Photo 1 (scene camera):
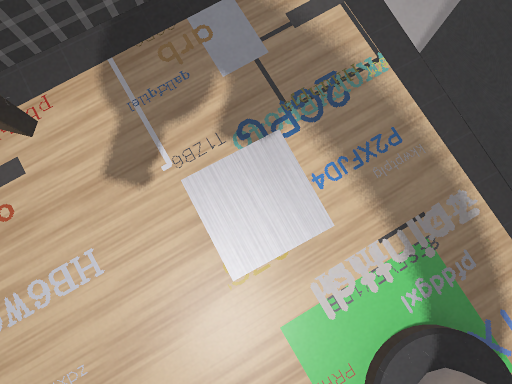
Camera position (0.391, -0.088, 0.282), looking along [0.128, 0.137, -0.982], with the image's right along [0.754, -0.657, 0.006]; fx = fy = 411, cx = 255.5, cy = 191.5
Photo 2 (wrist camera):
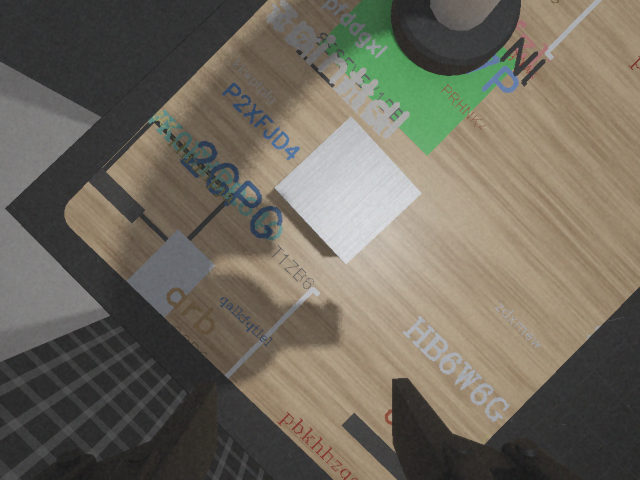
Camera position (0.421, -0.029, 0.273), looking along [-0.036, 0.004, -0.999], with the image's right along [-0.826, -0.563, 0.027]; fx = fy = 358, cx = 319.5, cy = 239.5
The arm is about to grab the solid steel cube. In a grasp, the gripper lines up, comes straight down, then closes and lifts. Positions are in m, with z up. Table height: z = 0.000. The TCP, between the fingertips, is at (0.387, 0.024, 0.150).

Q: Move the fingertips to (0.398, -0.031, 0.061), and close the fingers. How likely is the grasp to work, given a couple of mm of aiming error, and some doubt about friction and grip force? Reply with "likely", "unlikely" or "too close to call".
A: unlikely

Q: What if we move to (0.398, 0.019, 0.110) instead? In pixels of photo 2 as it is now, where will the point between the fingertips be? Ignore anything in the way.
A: (293, 346)

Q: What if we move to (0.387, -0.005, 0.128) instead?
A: (347, 327)
